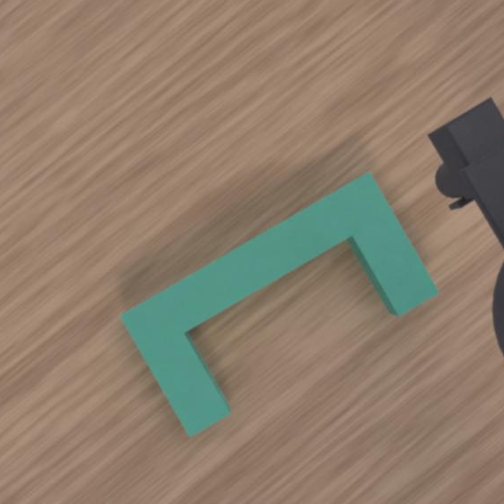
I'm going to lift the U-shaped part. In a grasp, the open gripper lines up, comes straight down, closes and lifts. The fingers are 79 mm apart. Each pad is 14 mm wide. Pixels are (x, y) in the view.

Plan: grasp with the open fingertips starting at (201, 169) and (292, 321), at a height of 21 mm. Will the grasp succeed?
Yes.
